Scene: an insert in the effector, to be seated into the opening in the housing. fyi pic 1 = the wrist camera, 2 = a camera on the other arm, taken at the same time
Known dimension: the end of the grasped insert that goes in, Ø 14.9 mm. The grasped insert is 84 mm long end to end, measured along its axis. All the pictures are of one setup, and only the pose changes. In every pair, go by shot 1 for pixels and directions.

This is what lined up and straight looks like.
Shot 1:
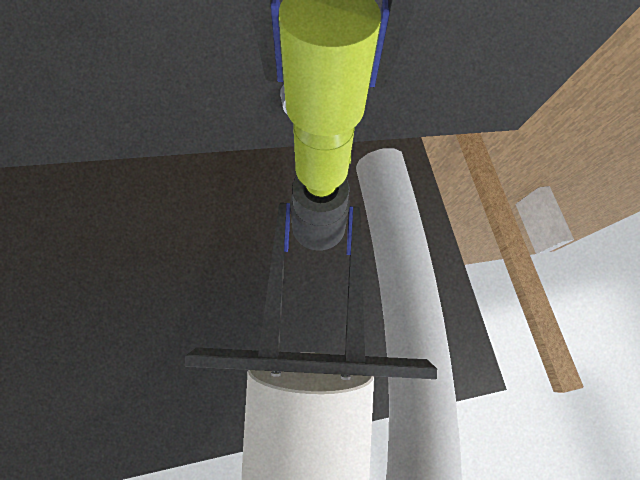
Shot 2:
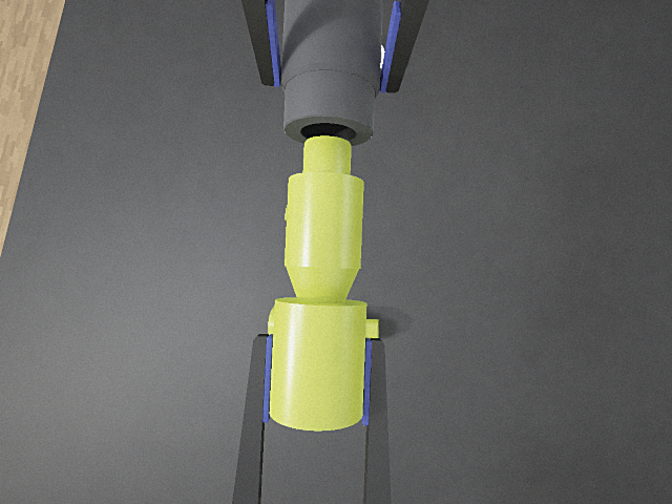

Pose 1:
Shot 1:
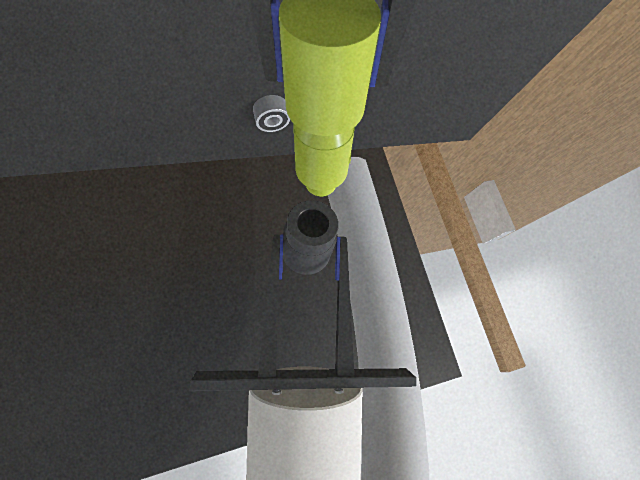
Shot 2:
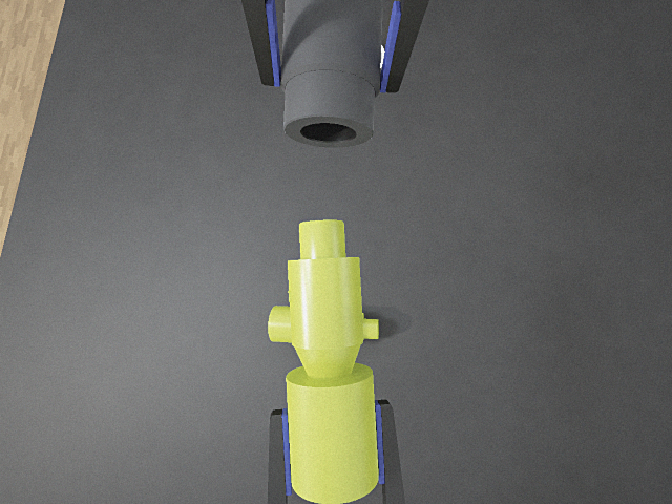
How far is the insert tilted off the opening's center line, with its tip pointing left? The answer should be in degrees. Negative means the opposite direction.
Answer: -6
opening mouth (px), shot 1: [313, 222]

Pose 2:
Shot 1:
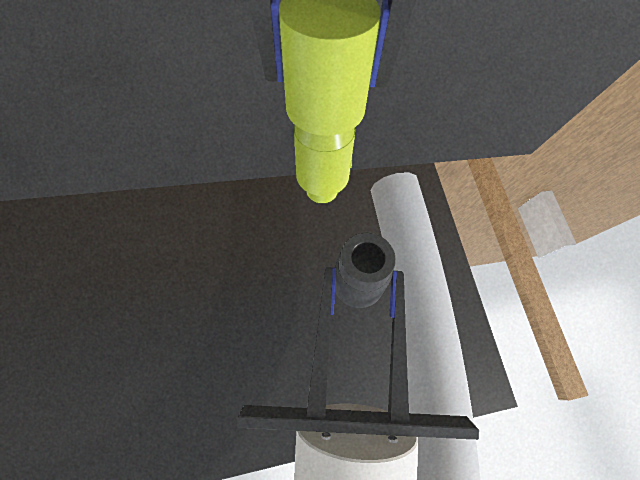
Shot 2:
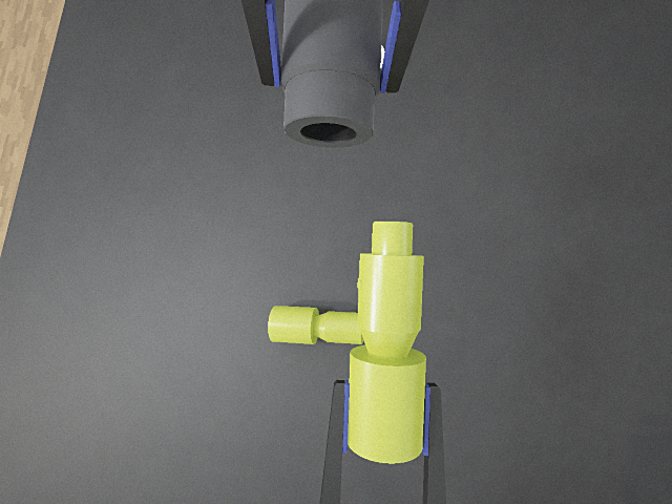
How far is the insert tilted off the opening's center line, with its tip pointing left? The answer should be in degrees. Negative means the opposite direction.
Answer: -1
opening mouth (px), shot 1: [368, 257]

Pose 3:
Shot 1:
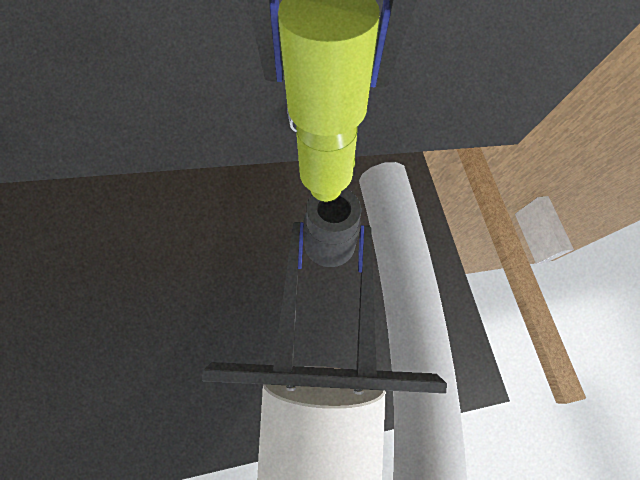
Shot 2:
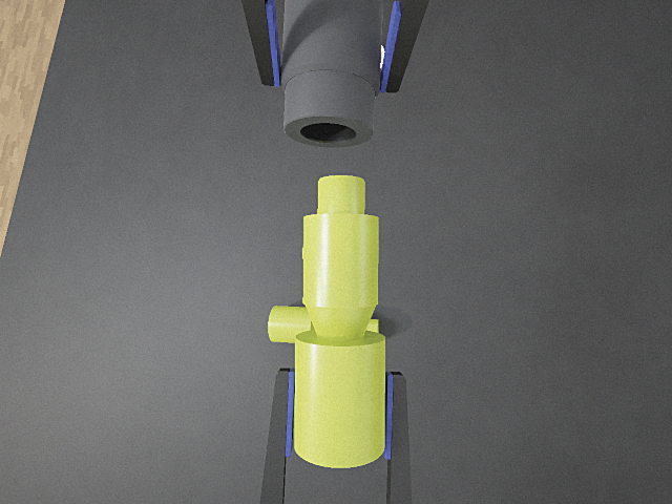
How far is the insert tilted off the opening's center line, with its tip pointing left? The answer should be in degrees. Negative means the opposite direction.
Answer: -2
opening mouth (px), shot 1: [333, 208]

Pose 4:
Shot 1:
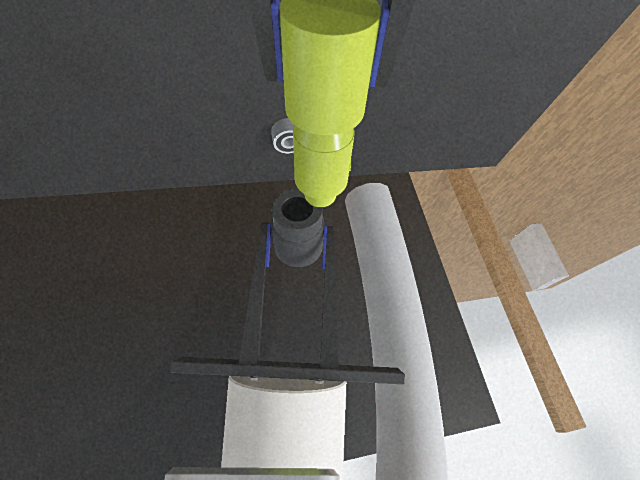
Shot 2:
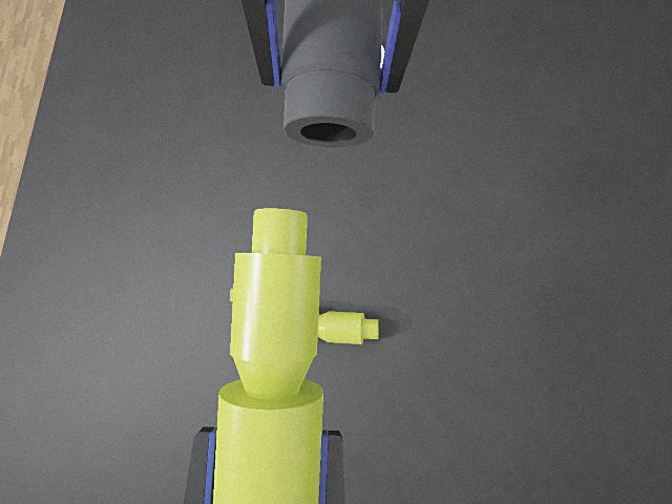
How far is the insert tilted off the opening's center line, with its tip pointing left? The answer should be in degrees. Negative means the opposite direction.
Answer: 0
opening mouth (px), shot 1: [297, 208]
